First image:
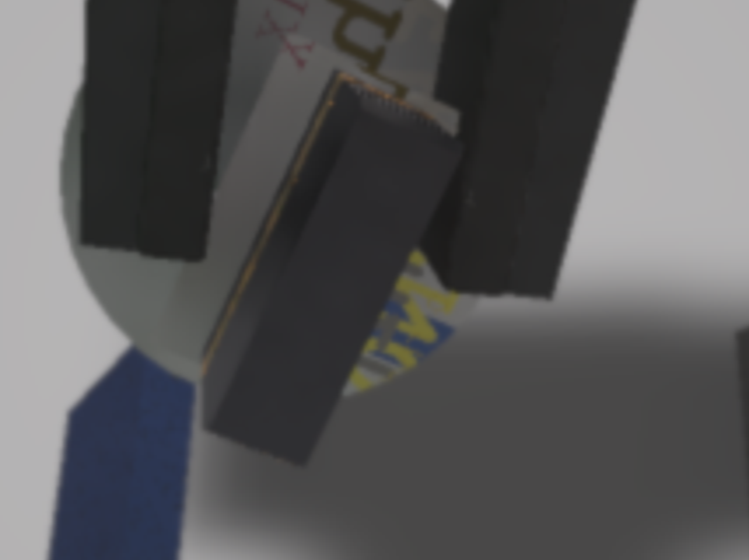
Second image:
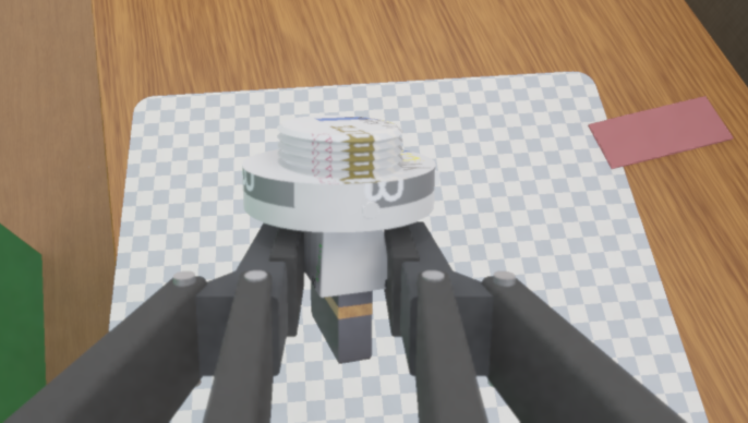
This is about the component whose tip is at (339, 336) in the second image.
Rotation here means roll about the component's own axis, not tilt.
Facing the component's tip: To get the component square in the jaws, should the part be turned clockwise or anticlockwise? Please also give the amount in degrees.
17° anticlockwise
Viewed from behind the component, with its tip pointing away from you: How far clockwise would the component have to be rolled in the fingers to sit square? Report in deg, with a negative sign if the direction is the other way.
17
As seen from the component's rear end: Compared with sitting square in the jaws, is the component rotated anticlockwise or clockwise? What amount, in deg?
17° anticlockwise
